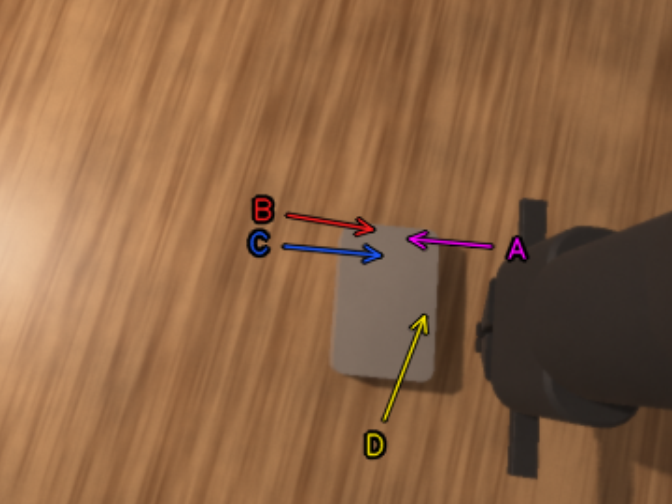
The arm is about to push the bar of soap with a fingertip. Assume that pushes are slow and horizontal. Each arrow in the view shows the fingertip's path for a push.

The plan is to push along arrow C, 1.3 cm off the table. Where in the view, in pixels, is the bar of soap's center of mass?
[383, 302]

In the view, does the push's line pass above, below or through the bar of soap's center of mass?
Above it

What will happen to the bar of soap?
It slides, and turns clockwise by about 25° (seen from above).
